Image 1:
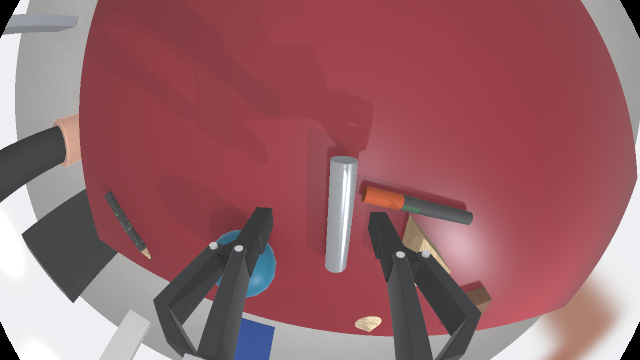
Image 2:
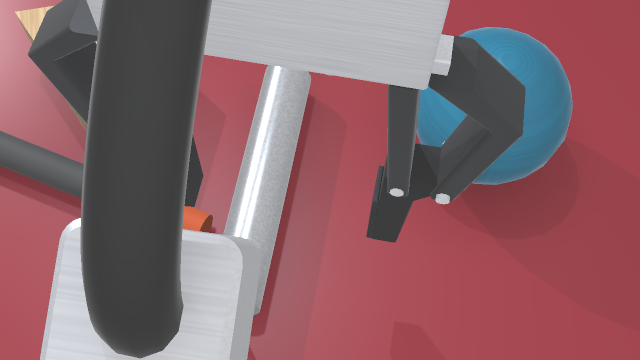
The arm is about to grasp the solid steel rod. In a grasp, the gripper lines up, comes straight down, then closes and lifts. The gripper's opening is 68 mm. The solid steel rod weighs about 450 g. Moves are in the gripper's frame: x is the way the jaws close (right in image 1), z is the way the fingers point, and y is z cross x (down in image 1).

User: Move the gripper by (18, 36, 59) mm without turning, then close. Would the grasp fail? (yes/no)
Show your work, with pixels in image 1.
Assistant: Open fingertips: (305, 216) and (371, 218)
Their height above the table: 7 mm
Way in: clear.
The fingers overlap it by 17 mm from their tips.
Width at the pads: 23 mm
Once gripped, the pads press on it head-on.
Weight: about 450 g
Center of mass: (339, 220), 0 mm horizontally from the middle of where it's gripped
The pads can hold that.
Answer: no

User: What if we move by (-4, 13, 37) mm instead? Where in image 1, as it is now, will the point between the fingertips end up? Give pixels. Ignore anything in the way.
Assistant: (316, 208)

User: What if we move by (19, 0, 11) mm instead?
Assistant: (346, 212)
